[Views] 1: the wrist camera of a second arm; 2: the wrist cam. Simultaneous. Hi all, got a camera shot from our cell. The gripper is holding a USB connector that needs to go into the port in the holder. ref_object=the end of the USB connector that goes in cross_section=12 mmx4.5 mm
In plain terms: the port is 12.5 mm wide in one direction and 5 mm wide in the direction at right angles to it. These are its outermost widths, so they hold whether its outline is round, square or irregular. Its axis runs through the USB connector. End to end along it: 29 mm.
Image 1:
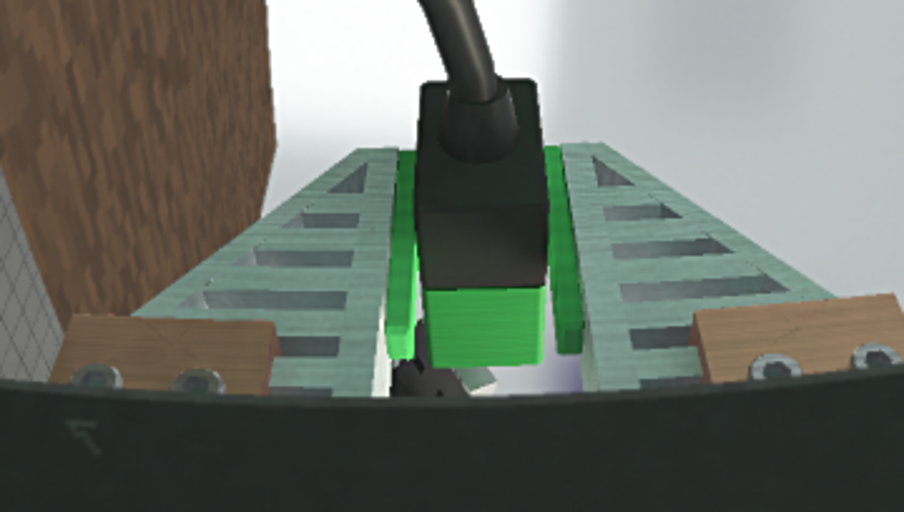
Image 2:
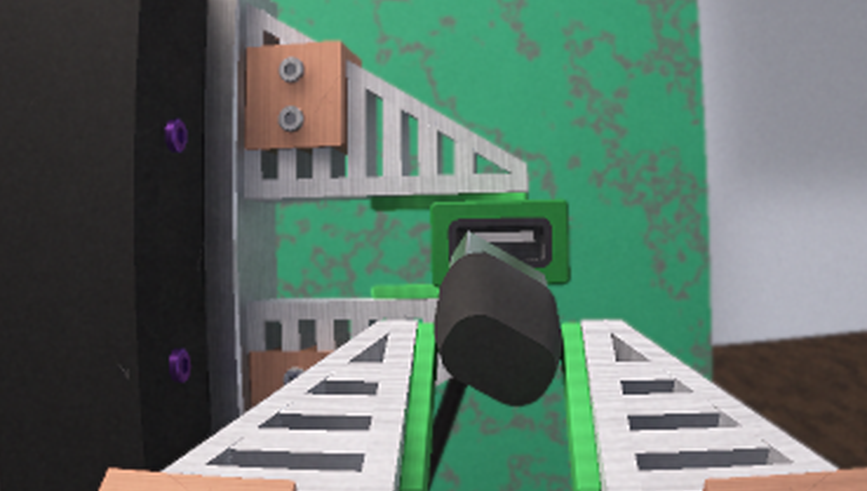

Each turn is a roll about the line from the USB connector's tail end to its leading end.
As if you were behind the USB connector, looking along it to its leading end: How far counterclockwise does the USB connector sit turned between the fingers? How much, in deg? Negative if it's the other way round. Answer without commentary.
-31
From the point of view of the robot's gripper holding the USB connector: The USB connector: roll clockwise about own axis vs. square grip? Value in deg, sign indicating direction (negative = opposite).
31
